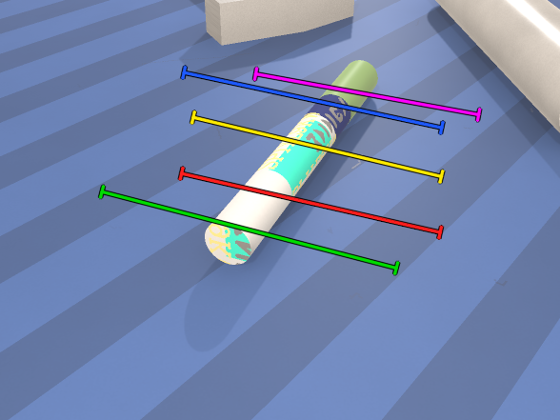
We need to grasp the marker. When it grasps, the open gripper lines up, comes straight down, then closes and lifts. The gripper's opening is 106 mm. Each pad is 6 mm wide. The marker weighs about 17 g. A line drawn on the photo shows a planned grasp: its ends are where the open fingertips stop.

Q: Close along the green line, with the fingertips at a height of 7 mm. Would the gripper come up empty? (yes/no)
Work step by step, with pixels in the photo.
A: Open fingertips: (101, 191) and (396, 268)
Way in: clear.
The fingers overlap it by 9 mm from their tips.
Width at the pads: 15 mm
Once gripped, the pads press on it head-on.
Weight: about 17 g
Center of mass: (307, 143), 60 mm horizontally from the middle of where it's gripped
The pads can hold that.
Answer: no
